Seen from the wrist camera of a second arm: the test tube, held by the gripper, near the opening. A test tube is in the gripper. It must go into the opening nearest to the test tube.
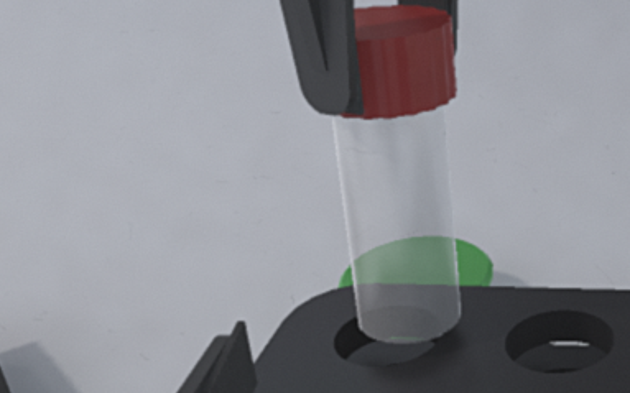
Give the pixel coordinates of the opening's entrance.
(387, 334)
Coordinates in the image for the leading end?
(410, 320)
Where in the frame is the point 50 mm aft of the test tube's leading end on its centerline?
(385, 81)
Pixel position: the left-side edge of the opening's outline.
(333, 344)
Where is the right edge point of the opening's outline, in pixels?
(441, 325)
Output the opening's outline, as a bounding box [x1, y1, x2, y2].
[333, 305, 441, 366]
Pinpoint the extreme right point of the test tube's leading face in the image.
(455, 313)
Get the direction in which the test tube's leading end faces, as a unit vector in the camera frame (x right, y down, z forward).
[0.03, 0.91, 0.42]
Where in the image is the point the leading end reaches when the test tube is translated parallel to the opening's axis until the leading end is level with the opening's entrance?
(412, 333)
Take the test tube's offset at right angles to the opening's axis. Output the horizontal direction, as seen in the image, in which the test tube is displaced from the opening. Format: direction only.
right
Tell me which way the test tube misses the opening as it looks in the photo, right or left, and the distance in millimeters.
Right, 5.0 millimeters
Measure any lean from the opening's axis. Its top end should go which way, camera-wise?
Toward the camera.
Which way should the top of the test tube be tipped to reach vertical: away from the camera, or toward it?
toward
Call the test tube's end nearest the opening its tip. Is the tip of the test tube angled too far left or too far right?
Too far left
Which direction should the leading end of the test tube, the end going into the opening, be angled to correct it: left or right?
right
